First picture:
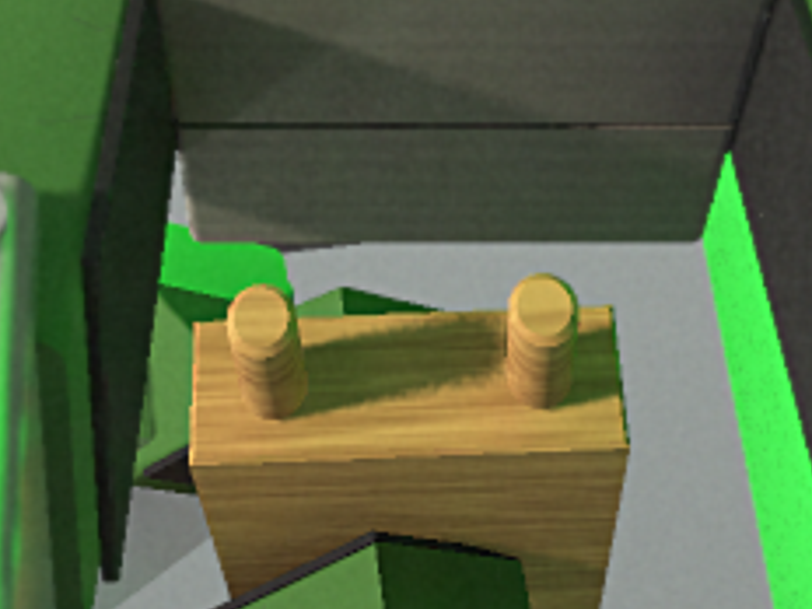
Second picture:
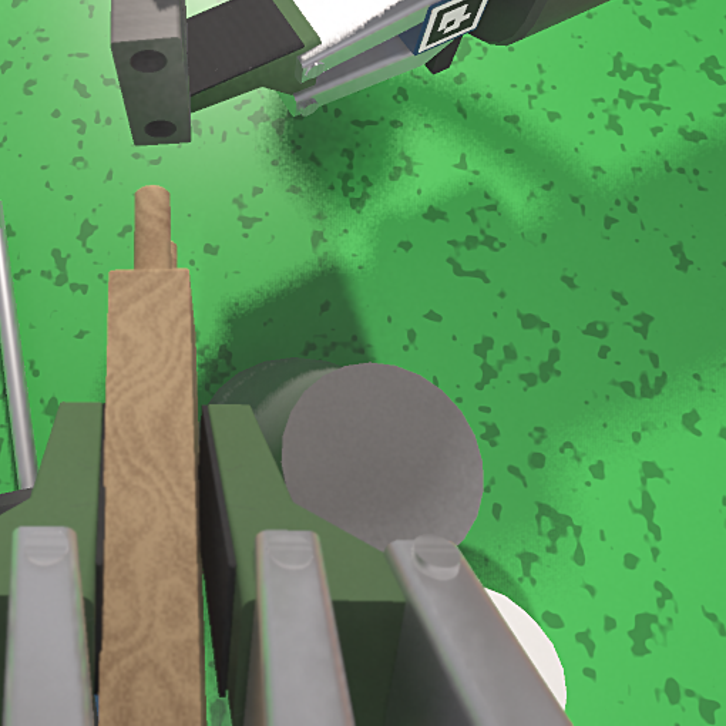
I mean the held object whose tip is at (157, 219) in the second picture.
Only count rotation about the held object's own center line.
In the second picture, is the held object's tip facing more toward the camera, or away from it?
Away
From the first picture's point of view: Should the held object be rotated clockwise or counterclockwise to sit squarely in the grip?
Counterclockwise
